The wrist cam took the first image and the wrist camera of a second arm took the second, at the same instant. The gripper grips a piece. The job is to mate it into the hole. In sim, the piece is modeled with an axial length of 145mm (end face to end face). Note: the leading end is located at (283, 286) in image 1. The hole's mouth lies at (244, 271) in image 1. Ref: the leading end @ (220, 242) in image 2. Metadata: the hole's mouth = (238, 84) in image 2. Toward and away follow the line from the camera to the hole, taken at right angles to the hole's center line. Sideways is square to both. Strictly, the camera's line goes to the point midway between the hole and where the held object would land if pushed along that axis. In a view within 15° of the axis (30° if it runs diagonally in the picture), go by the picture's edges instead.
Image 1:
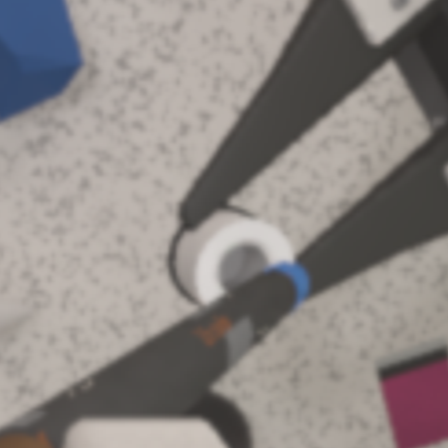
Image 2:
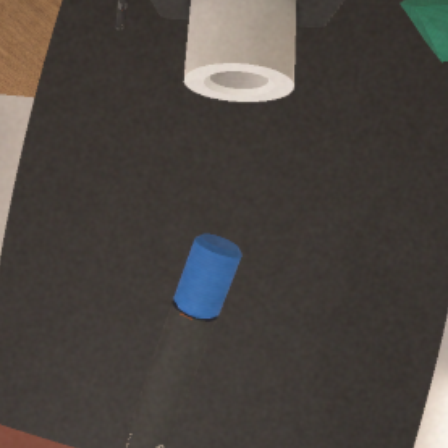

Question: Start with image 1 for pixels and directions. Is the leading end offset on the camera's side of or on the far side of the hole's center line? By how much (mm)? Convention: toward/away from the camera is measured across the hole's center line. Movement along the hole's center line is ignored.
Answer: 1.4 mm to the camera's side

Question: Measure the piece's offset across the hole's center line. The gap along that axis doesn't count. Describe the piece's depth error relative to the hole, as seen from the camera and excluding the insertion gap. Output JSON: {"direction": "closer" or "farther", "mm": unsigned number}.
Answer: {"direction": "closer", "mm": 1.4}

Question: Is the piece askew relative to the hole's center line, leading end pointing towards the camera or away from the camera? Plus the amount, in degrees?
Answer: 23° away
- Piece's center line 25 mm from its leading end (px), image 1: (260, 303)
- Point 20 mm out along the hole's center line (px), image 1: (270, 285)
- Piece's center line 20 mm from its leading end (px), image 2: (186, 333)
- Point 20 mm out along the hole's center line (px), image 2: (232, 183)
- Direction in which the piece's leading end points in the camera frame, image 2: [0.34, -0.88, -0.34]
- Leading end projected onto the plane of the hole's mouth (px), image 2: (230, 83)
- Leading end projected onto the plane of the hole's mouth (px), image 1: (241, 264)

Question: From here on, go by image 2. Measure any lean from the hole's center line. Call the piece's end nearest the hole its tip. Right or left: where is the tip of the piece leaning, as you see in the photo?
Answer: right

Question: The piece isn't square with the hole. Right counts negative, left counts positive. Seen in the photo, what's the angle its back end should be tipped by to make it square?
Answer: -16°

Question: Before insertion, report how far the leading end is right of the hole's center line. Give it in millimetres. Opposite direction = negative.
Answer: -1.7
